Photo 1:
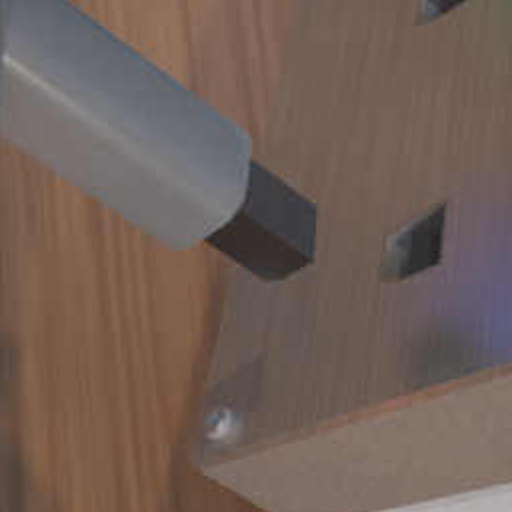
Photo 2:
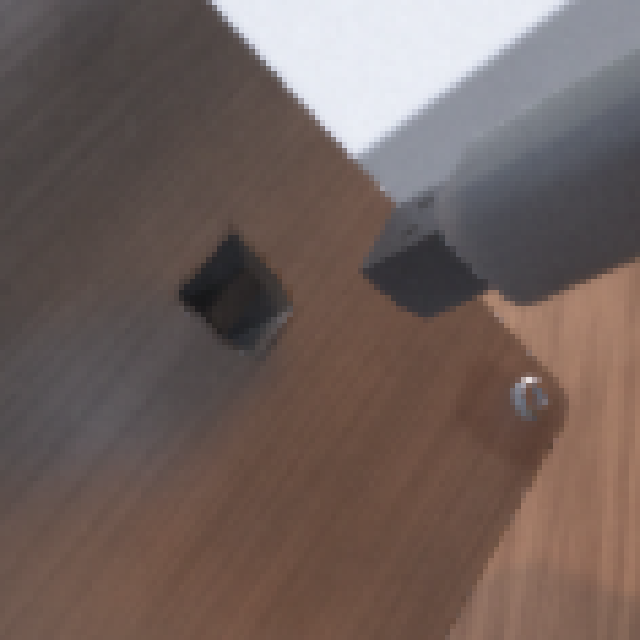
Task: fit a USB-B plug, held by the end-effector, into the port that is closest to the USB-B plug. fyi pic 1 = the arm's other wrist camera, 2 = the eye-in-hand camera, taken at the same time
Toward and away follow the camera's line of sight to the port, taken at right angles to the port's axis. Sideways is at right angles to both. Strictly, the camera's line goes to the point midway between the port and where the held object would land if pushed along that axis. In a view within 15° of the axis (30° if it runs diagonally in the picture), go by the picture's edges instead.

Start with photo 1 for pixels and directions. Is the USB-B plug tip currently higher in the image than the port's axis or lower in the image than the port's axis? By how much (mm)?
lower, 8.3 mm
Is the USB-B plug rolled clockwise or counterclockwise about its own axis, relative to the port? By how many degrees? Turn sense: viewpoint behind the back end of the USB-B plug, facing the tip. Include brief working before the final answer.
Across its tip, its midline runs from (268, 263) to (317, 234)
Matched to the port, that would run from (269, 261) to (316, 237)
So it's rolled about 6° counterclockwise
Final answer: counterclockwise, 6°
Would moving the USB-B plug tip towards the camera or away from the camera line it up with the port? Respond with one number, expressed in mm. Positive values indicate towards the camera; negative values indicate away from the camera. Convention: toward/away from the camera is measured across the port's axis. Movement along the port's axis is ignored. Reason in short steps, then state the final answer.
Photo 1: tip at (292, 249), port at (412, 245)
Photo 2: tip at (406, 269), port at (241, 296)
Let g be the gap along the axis, d the offset away from photo 1's camera, and s the offset downward in photo 1
s ≈ 8.3 mm
In photo 1 it looks 9.7 mm out along the axis: 0.82 g + 0.57 d - 0.02 s = 9.7
In photo 2 it looks 4.2 mm across the axis (down is positive): 0.87 d + 0.49 s = 4.2
Solving: g = 11.9 mm, d = 0.2 mm
Final answer: +0.2
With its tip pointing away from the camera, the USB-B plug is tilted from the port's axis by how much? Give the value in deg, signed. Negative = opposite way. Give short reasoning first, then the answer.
If it were straight, the USB-B plug would be seen about 60° from end-on
It's seen about 59° from end-on
Its back end leans 60 - 59 = 1° towards the camera, so its tip points away from the camera
Final answer: +1
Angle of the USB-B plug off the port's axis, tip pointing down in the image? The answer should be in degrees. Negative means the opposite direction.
-1
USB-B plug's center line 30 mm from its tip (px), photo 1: (81, 103)
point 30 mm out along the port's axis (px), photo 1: (220, 95)
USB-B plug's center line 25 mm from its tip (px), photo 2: (614, 166)
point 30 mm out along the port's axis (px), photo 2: (467, 180)
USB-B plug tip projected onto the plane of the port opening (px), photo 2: (325, 308)
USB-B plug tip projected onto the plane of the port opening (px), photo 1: (364, 302)
